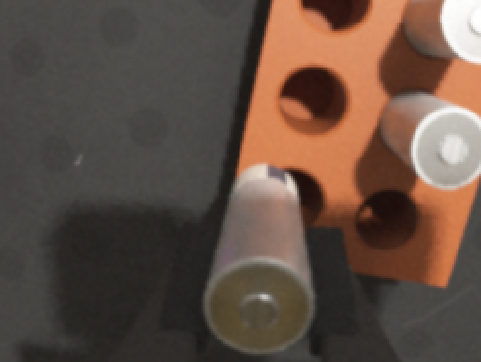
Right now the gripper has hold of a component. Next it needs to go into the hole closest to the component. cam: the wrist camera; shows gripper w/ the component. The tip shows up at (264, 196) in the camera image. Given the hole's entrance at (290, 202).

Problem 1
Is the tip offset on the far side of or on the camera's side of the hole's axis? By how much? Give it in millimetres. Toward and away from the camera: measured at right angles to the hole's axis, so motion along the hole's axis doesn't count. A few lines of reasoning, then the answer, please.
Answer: Tip at (264, 196), hole at (290, 202)
Gap along the axis ≈ 1.0 mm
Pushed straight in, it lands at (264, 195)
Its miss has a component of 8.2 px towards the camera
Scale that way ≈ 3.43 px/mm
Offset = 8.2 / 3.43 = 2.4 mm
So: Camera's side, 2.4 mm
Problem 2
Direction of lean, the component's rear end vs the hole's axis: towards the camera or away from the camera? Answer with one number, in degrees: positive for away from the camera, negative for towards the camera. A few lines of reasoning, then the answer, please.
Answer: If it were straight, the component would be seen about 17° from end-on
It's seen about 17° from end-on
Its rear end leans 17 - 17 = 0°
So: 0
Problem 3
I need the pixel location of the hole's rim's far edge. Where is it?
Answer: (291, 234)
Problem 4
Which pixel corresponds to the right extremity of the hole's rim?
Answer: (323, 201)
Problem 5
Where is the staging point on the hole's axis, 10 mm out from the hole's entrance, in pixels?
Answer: (291, 214)
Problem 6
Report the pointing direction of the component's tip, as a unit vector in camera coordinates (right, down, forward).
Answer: [0.04, -0.16, 0.99]
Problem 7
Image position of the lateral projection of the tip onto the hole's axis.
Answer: (290, 203)
